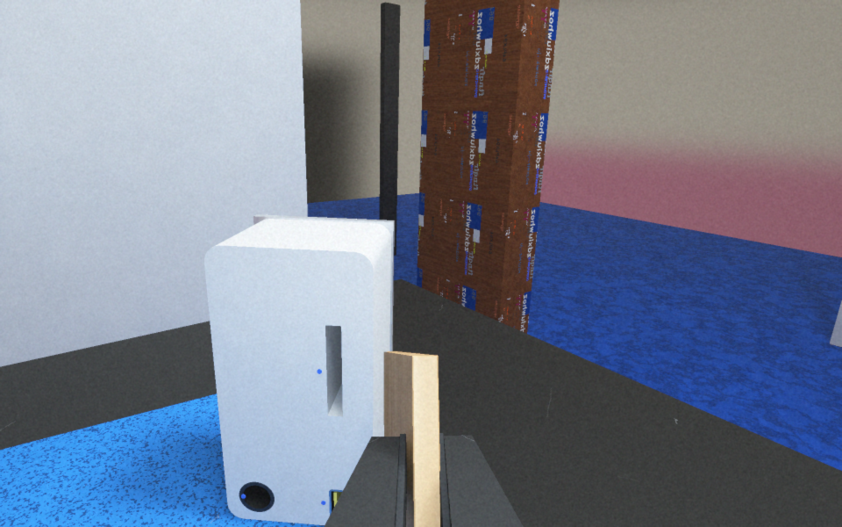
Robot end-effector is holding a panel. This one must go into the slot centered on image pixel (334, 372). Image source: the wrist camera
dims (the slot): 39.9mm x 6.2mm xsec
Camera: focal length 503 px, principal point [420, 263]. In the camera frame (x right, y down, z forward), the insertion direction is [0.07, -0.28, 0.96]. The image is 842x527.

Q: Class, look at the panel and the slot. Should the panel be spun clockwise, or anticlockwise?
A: clockwise

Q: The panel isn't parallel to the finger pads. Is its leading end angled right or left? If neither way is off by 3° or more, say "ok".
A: Left

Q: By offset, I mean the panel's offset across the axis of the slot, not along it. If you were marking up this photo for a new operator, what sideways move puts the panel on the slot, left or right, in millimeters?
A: Left, 24.0 mm
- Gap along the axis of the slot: 18.9 mm
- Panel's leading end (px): [390, 405]
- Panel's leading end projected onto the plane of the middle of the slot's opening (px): [396, 379]
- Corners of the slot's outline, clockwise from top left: [325, 325], [341, 326], [342, 416], [327, 415]
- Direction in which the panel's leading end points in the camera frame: [-0.12, 0.16, 0.98]

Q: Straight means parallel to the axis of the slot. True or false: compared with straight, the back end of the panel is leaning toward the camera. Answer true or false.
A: true

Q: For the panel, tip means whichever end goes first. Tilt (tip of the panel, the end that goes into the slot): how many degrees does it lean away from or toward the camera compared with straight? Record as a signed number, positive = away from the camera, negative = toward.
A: 28°

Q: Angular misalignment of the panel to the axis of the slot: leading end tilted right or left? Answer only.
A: Left
